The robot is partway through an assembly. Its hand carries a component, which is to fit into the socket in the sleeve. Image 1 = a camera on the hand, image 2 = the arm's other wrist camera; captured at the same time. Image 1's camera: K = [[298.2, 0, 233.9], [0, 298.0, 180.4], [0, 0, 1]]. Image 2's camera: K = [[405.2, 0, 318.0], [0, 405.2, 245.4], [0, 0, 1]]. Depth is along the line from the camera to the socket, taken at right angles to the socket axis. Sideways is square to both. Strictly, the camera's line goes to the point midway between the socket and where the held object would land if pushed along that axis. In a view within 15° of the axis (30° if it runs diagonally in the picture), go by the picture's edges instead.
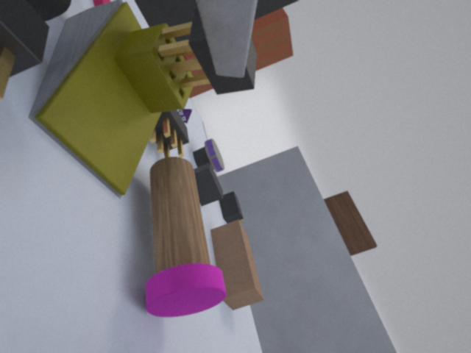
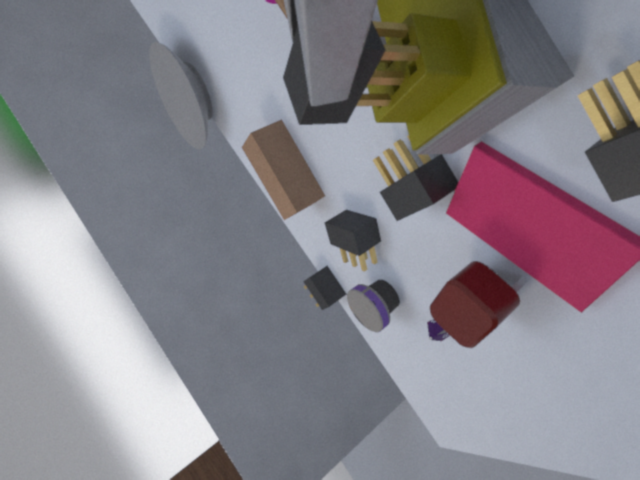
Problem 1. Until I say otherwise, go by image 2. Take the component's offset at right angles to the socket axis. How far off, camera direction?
4.0 mm too close to the camera.
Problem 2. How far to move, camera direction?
4.0 mm away from the camera.
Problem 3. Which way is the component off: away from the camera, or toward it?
toward
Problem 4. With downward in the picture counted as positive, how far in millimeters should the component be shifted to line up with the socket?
+2.2 mm
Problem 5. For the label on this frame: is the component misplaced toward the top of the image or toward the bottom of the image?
Top
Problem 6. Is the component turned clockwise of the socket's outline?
No.
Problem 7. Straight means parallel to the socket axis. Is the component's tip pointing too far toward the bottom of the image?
No
